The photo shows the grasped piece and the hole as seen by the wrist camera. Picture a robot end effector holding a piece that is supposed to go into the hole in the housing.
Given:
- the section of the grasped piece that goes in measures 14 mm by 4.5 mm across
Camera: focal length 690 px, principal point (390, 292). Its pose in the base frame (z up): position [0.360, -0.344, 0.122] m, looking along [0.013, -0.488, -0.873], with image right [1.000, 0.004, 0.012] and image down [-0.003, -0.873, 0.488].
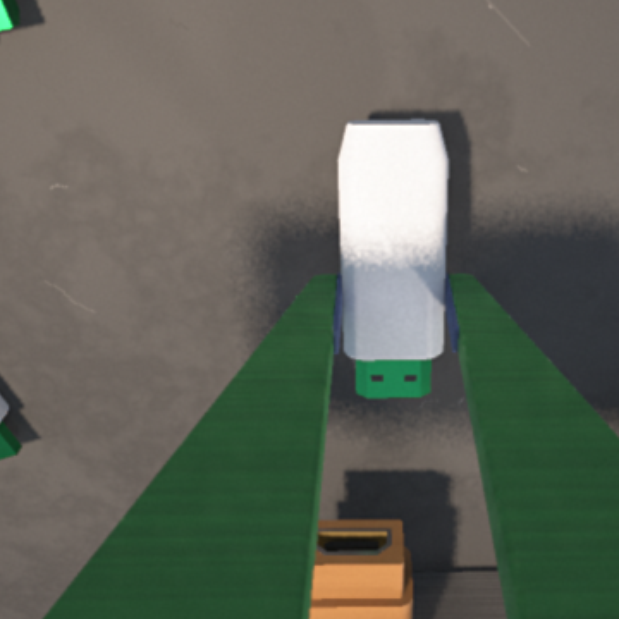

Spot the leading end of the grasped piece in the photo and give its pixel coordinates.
(393, 392)
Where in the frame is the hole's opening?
(351, 541)
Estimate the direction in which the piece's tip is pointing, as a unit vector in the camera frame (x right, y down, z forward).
[0.00, 0.93, 0.36]
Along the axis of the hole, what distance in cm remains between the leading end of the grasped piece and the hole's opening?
3.3 cm
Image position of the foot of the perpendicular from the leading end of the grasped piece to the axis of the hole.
(347, 416)
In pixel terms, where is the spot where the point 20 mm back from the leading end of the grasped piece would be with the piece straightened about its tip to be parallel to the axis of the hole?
(394, 301)
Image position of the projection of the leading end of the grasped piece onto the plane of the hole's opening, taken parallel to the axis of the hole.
(392, 515)
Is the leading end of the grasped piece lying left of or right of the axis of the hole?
Right
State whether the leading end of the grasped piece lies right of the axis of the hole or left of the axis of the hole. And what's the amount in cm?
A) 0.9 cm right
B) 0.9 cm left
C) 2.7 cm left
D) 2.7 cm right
A
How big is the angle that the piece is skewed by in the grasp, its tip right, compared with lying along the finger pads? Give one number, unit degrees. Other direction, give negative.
0
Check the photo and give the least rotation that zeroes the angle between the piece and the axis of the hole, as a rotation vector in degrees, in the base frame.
[8, 0, 0]
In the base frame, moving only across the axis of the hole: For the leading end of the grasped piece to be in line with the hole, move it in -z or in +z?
+z
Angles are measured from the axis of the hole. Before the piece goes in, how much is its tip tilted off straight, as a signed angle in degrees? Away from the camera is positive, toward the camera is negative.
-8°
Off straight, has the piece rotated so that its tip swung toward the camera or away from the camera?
Toward the camera
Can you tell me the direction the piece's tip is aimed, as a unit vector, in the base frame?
[0.01, -0.99, 0.15]
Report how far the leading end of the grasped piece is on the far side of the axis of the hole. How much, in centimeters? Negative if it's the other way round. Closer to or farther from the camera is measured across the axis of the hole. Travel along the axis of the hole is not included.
0.7
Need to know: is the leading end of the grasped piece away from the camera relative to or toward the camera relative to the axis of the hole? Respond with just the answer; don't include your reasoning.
Away
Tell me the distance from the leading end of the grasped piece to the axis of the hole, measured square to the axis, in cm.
1.1 cm
